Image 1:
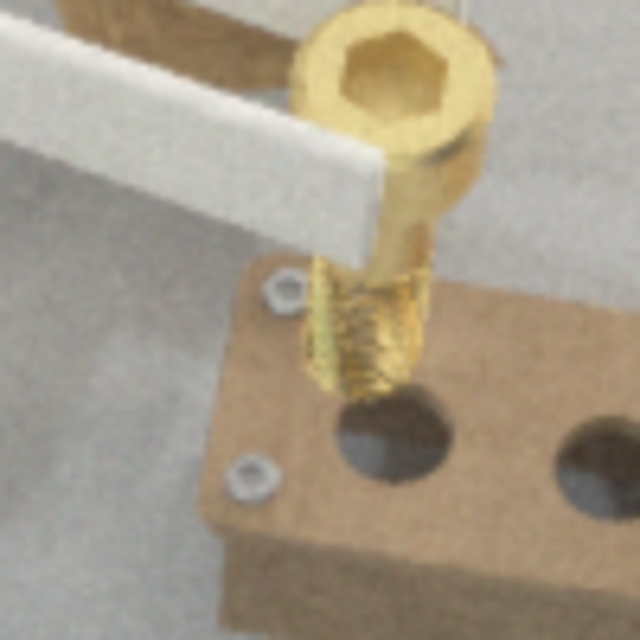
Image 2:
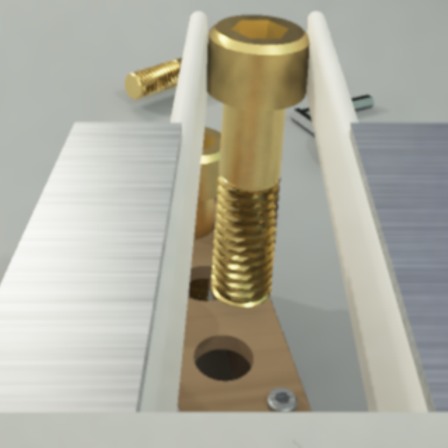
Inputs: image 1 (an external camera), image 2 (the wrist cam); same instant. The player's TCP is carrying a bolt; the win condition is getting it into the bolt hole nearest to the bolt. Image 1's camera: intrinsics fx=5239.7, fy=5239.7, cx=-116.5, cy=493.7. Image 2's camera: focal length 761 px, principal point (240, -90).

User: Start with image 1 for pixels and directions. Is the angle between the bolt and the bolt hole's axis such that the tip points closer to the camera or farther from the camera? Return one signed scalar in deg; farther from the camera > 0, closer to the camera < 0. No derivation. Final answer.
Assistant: 0
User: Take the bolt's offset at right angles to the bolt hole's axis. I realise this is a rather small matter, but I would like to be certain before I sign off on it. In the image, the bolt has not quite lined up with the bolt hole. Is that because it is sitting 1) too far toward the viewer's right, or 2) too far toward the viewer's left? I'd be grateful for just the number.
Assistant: 2
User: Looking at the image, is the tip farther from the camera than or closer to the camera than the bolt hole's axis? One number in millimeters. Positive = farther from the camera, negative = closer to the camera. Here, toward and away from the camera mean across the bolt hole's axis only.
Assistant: -1.3
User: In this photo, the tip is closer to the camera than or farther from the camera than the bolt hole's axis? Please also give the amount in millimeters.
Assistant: 1.3 mm closer
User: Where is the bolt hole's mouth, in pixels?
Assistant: (394, 431)
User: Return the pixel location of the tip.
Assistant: (359, 350)
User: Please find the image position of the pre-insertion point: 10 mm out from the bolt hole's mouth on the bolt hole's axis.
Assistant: (400, 386)
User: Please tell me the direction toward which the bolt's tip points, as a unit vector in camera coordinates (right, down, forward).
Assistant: [0.02, 0.44, 0.90]
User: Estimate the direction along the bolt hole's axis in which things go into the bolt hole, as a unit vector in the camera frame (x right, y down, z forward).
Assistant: [0.02, 0.44, 0.90]
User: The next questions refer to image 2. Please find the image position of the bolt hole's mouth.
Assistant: (223, 357)
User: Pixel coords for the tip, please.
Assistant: (241, 288)
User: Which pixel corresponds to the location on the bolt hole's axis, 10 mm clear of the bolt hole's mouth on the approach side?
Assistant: (226, 314)
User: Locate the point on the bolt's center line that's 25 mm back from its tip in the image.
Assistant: (249, 170)
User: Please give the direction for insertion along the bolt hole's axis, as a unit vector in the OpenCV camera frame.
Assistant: [-0.06, 0.98, 0.19]
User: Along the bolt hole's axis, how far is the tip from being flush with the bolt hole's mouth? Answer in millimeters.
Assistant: 19.0 mm
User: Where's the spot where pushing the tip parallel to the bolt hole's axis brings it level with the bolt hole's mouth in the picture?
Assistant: (235, 373)
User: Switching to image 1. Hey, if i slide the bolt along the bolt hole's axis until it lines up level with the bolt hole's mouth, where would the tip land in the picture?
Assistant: (348, 436)
